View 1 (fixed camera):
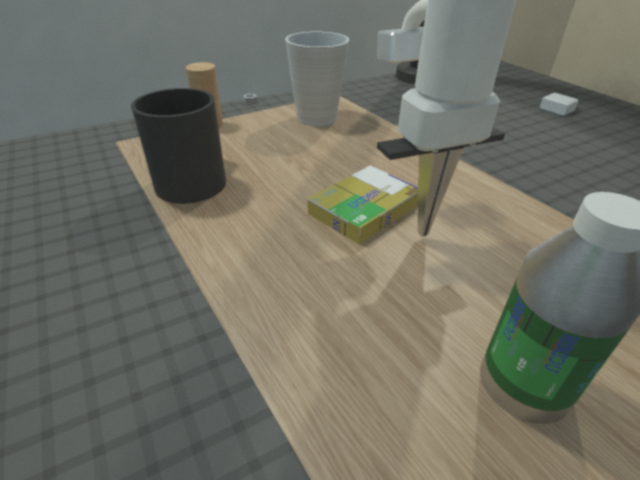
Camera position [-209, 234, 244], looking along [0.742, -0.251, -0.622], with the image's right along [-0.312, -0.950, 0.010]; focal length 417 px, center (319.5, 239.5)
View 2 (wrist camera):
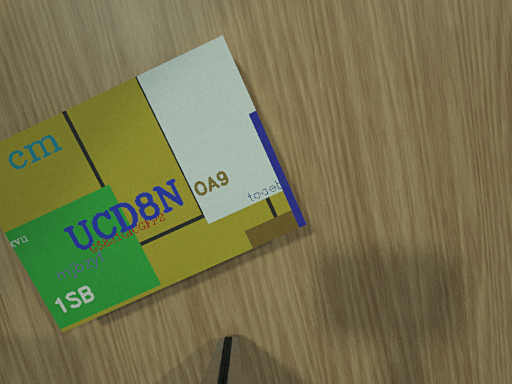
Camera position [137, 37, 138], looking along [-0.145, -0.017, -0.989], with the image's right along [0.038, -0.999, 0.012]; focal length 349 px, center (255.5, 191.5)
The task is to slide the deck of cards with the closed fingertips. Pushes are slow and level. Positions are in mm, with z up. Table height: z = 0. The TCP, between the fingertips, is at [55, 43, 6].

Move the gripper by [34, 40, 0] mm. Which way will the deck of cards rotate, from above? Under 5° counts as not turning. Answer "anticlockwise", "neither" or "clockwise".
clockwise
